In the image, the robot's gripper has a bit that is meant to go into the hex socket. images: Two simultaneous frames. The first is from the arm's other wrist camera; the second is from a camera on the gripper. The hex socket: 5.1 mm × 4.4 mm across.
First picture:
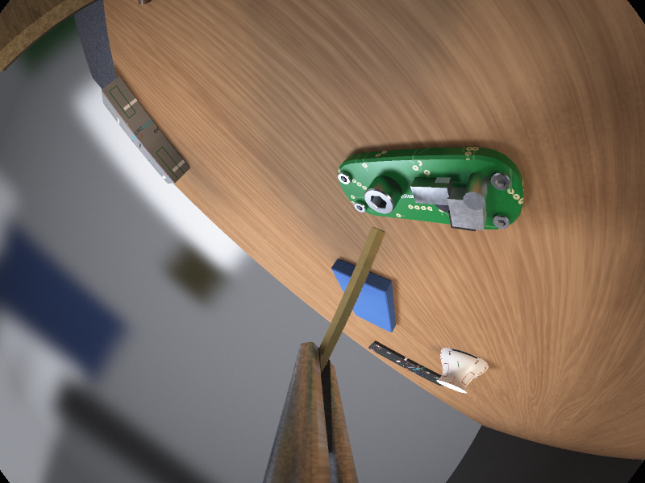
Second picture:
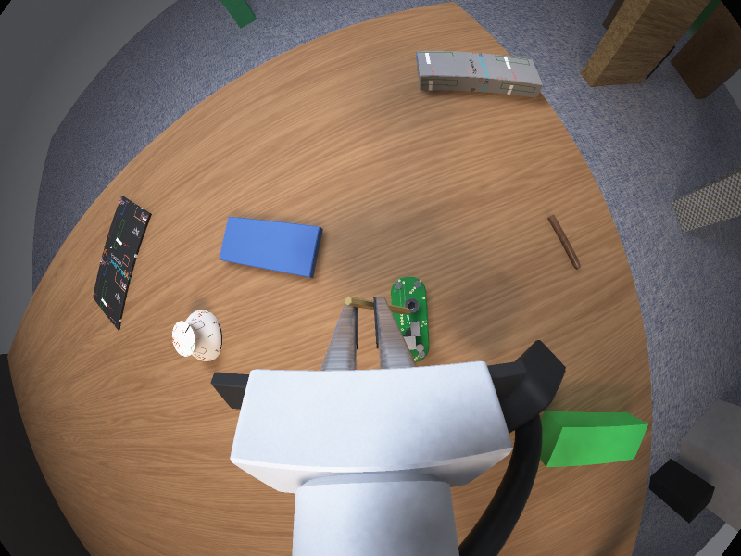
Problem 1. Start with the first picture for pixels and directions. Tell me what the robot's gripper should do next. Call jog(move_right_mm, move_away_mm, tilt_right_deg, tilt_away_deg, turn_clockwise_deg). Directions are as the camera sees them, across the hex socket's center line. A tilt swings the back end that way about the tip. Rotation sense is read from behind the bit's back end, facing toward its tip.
jog(-4.0, 0.2, -10, -27, -1)
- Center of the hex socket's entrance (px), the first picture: (378, 202)
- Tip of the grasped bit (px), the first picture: (378, 229)
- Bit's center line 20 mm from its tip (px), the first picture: (349, 298)
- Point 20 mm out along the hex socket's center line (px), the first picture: (342, 257)
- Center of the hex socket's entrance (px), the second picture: (411, 305)
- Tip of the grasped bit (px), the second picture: (407, 311)
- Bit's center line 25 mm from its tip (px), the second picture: (385, 307)
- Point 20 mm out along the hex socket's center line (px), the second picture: (411, 306)
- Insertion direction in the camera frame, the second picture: [0.16, 0.07, 0.98]
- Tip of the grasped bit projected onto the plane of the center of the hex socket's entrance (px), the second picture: (407, 310)
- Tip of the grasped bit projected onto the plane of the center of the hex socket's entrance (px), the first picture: (390, 209)
